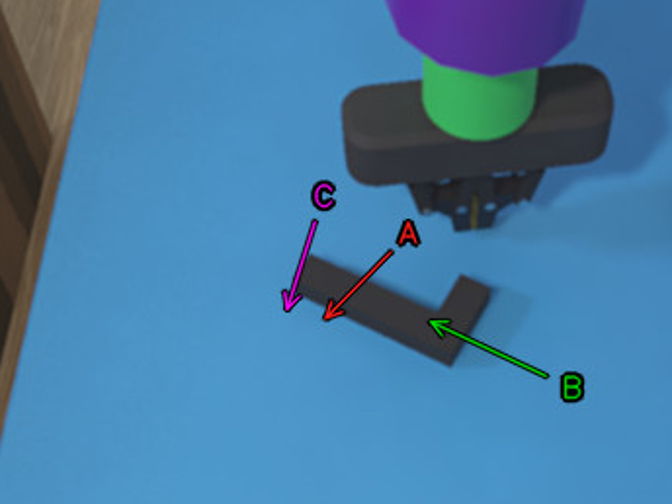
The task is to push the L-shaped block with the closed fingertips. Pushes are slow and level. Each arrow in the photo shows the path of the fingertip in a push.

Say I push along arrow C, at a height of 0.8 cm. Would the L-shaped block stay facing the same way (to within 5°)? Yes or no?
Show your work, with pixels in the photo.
The push goes from [315, 221] to [287, 308].
In the photo, it goes mostly down.
The center of mass is at [397, 309].
The push's line passes left of the center of mass.
Pushing down, left of the center of mass, turns it counterclockwise.
Answer: No
